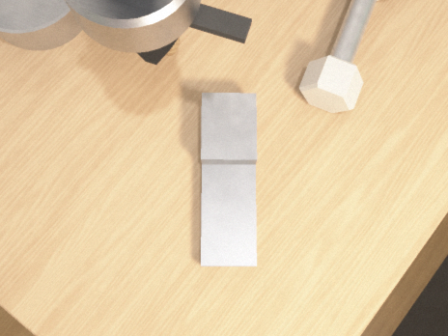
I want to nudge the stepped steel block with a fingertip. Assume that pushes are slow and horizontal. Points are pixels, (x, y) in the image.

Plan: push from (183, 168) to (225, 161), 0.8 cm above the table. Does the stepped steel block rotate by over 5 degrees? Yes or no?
Yes
